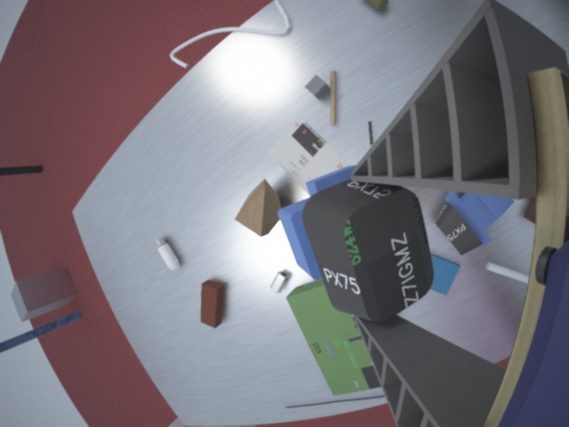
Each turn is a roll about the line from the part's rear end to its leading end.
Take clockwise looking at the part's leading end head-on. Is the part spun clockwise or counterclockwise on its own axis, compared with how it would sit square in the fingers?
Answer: clockwise
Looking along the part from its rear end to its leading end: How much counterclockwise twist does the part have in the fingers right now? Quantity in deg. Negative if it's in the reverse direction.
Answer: 16
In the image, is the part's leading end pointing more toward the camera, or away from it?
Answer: away
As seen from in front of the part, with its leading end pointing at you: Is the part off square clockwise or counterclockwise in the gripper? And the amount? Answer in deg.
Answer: clockwise, 16 degrees
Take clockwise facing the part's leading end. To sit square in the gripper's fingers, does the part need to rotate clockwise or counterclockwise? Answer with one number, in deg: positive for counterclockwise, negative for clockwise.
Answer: 16
